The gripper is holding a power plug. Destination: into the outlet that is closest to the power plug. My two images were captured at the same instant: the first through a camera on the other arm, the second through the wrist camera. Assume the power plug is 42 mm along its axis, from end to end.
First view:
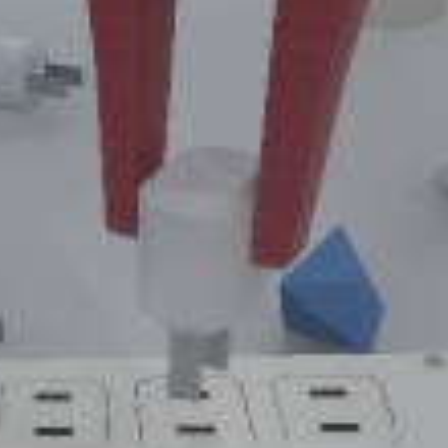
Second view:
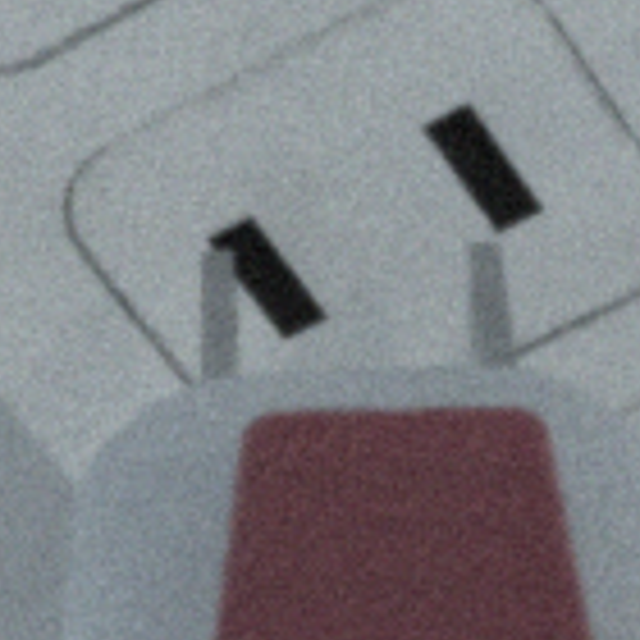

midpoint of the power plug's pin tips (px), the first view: (198, 382)
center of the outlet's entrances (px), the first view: (192, 411)
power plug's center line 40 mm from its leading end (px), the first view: (208, 178)
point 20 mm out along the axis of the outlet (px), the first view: (200, 318)
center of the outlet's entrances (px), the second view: (374, 224)
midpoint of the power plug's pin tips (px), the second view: (351, 294)
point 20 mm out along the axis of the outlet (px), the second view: (381, 486)
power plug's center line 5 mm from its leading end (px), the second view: (356, 359)
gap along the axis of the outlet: 5.9 mm
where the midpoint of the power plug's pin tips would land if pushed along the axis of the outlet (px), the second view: (350, 224)
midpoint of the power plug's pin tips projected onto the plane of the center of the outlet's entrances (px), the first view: (195, 409)

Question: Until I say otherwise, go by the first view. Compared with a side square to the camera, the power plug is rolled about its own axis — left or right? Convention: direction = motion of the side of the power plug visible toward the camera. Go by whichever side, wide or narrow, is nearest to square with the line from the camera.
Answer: left

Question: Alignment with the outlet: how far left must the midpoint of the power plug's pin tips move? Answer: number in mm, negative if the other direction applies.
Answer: 0.5

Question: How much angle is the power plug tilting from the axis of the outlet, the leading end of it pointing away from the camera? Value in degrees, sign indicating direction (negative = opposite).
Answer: 1

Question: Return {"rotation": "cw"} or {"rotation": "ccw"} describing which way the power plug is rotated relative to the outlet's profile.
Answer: {"rotation": "cw"}

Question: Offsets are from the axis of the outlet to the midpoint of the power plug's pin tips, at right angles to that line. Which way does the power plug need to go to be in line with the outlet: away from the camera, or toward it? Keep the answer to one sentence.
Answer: It needs to go toward the camera.

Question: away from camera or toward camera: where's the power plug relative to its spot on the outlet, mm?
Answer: away from camera, 1.1 mm

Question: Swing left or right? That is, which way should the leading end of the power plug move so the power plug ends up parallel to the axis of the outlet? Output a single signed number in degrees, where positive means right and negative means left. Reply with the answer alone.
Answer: -2

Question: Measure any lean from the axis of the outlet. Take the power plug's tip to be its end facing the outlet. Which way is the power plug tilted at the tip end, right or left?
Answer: Right
